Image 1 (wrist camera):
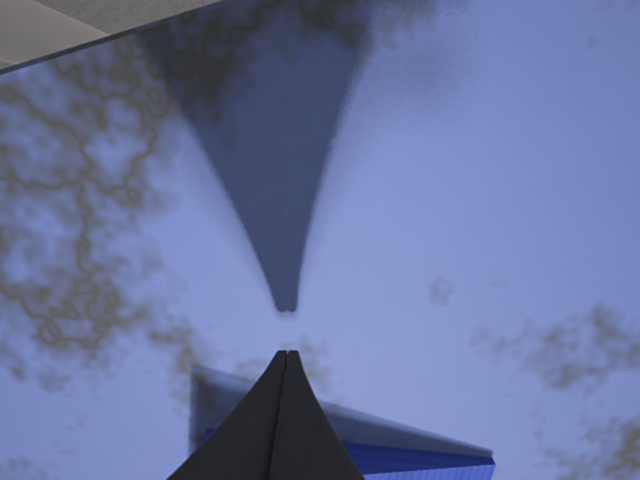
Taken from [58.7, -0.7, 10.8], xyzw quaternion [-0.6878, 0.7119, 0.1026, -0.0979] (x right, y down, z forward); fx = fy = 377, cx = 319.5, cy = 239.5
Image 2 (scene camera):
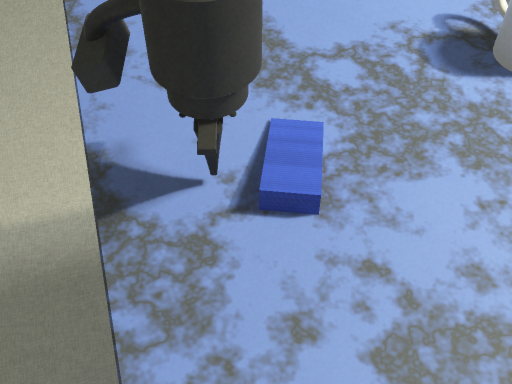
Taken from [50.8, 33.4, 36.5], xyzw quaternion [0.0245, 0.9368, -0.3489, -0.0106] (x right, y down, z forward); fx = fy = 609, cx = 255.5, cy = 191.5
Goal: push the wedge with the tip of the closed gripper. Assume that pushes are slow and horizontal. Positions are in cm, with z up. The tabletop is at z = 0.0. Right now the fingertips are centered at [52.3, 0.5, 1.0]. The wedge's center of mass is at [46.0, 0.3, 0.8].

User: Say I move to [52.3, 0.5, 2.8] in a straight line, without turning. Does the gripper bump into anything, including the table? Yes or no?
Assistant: No
